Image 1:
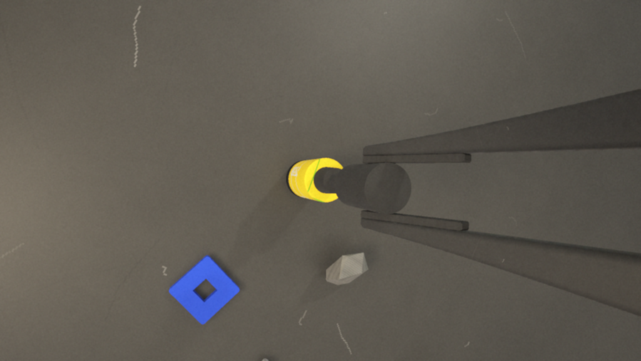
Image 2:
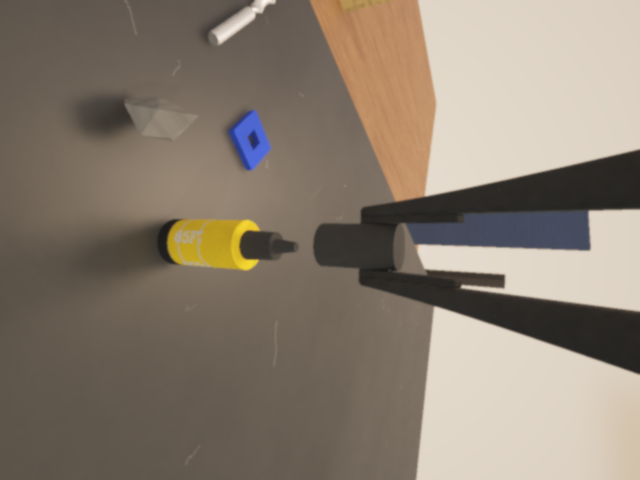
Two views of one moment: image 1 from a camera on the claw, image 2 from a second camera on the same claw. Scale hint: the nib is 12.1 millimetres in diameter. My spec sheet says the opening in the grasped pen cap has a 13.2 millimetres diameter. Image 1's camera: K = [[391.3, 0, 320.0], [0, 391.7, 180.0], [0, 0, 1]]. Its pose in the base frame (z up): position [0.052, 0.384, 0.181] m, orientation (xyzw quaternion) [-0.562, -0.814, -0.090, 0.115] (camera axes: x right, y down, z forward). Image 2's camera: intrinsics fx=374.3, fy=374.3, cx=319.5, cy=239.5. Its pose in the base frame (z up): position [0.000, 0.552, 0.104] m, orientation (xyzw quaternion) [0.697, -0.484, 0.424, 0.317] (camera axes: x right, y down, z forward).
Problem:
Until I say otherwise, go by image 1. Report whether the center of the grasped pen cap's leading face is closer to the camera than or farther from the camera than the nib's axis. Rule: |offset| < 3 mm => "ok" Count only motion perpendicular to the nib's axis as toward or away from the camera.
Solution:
ok

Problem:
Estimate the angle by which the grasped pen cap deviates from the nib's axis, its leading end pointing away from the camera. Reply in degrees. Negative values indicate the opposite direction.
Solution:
0
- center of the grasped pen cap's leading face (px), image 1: (354, 185)
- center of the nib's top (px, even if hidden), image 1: (343, 181)
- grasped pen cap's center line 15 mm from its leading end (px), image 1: (370, 186)
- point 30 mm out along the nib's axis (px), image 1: (374, 182)
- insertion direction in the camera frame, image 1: [-0.29, -0.02, 0.96]
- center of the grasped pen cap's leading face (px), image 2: (322, 244)
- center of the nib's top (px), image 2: (296, 247)
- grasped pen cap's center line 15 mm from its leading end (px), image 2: (361, 246)
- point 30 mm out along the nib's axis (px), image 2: (373, 250)
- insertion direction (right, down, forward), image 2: [-0.90, -0.03, 0.44]
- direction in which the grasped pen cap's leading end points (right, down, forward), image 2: [-0.90, -0.03, 0.44]
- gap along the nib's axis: 11.0 mm
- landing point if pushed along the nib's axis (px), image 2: (296, 243)
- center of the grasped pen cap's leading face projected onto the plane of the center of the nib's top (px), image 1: (343, 184)

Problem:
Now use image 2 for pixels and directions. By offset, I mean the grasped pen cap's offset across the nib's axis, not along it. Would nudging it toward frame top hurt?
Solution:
Yes

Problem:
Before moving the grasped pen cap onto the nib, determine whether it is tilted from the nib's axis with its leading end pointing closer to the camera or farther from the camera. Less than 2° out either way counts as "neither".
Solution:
neither

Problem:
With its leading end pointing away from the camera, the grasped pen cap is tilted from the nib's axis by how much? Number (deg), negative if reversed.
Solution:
0
